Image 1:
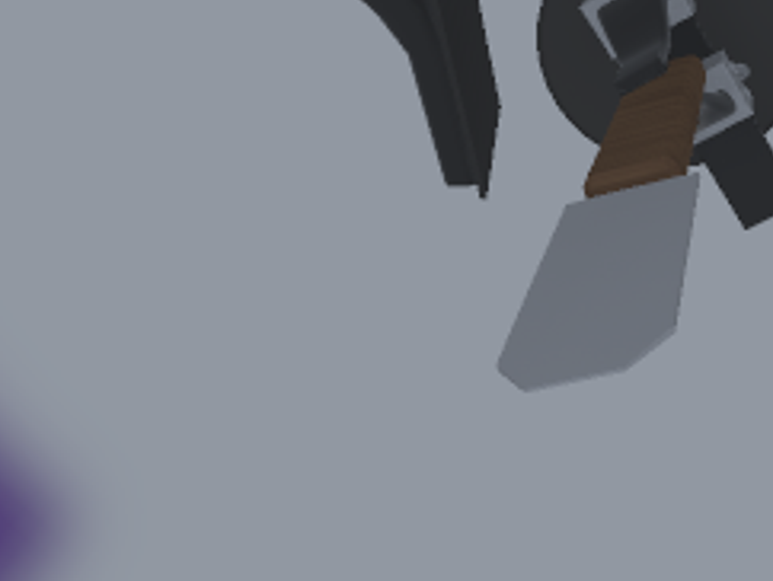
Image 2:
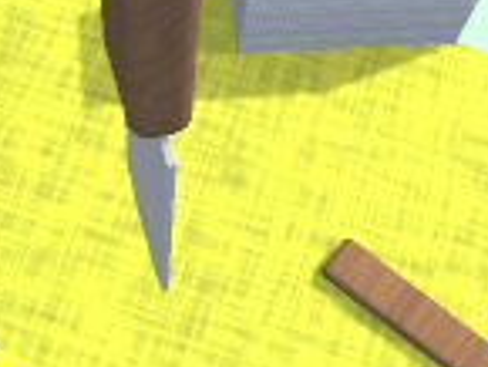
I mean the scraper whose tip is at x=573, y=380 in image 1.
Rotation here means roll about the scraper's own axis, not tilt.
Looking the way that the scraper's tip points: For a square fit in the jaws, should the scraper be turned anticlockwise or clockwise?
Clockwise
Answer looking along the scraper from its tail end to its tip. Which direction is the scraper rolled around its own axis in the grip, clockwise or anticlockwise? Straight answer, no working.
Anticlockwise
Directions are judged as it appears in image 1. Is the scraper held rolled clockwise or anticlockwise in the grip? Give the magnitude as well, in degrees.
Clockwise, 15 degrees
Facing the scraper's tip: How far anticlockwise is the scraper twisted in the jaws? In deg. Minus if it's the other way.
-15
